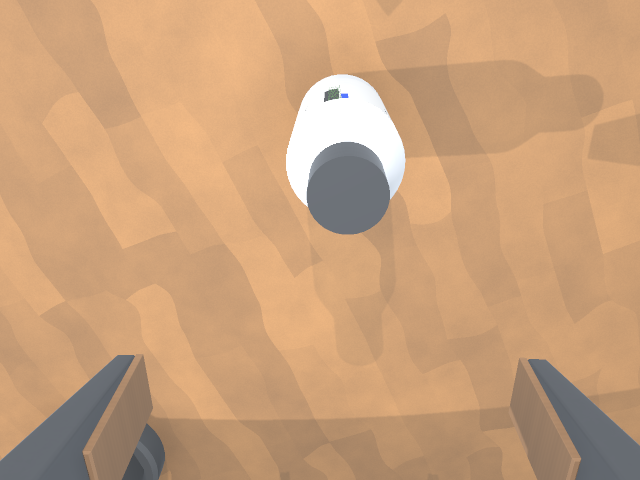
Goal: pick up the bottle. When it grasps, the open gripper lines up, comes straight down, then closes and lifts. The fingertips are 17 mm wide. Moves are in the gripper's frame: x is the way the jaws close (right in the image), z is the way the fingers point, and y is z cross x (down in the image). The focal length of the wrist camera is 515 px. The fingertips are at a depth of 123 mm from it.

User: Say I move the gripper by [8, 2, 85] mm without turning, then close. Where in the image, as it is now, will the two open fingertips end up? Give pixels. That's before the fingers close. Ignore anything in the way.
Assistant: [239, 238] and [462, 240]

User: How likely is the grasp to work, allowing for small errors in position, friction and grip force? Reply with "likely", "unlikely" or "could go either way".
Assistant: unlikely

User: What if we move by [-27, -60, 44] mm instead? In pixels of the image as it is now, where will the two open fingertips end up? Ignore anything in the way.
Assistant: [68, 93] and [391, 93]
